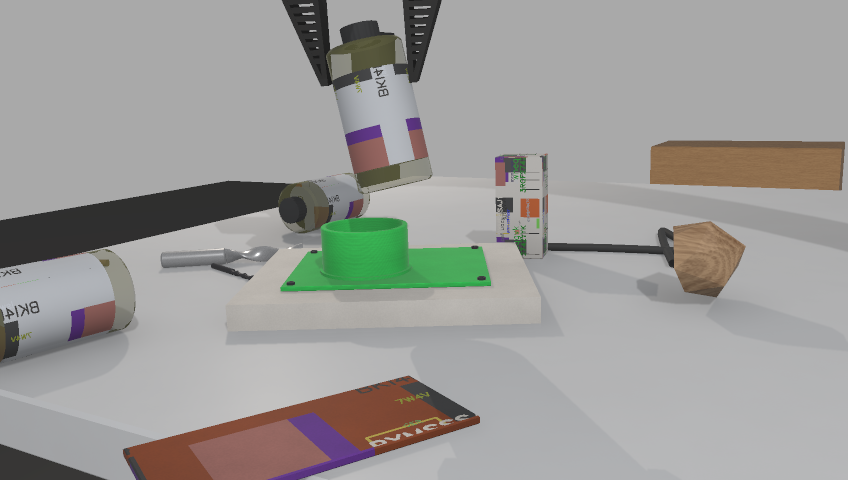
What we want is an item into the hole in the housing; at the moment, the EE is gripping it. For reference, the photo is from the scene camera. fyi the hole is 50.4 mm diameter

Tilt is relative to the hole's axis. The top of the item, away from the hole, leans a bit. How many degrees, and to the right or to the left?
11° to the left
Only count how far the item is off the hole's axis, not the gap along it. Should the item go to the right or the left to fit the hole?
It should go to the left.
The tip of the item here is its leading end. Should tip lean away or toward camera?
away
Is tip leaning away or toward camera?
toward
